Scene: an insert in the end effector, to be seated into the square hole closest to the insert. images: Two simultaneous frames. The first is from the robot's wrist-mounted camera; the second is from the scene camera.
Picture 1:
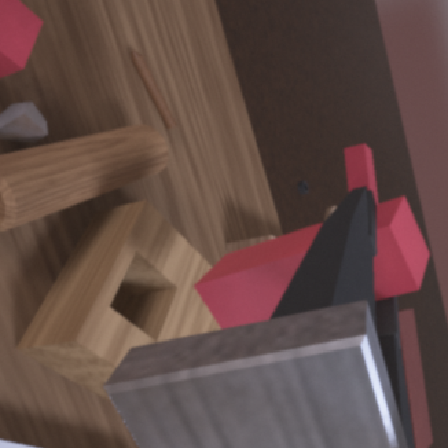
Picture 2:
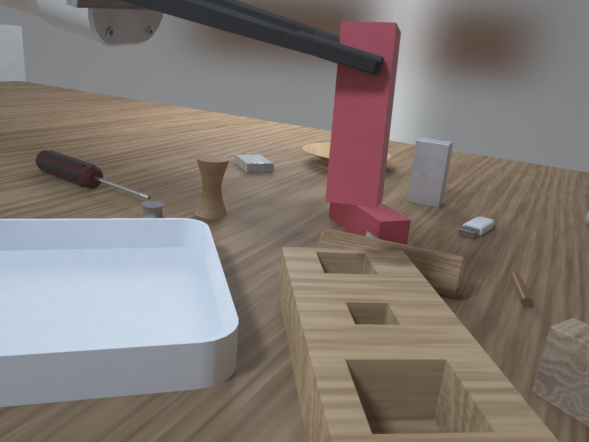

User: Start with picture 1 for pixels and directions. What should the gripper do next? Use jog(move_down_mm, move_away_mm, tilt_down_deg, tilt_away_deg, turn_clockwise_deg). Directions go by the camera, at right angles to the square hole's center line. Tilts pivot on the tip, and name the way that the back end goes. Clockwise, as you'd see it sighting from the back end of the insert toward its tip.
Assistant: jog(-4.3, -3.9, 6, 5, -23)

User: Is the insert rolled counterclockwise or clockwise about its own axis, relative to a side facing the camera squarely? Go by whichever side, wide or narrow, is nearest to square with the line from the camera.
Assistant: counterclockwise
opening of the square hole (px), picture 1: [146, 296]
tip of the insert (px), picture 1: [225, 294]
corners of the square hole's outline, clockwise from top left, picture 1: [136, 250], [177, 287], [156, 341], [109, 306]
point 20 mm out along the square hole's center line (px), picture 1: [188, 289]
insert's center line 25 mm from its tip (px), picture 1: [279, 279]
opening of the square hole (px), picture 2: [345, 262]
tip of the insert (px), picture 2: [354, 201]
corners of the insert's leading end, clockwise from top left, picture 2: [325, 201], [335, 195], [382, 201], [376, 207]
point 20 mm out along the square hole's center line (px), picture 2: [350, 224]
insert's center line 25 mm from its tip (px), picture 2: [360, 146]
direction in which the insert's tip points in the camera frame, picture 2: [-0.08, 0.98, 0.19]
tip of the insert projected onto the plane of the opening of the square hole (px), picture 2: [346, 267]
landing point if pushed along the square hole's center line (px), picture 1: [155, 305]

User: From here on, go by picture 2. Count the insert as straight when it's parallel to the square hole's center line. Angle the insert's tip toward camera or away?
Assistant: away

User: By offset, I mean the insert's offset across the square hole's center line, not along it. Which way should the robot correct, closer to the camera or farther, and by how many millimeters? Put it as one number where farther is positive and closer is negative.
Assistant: +6 mm
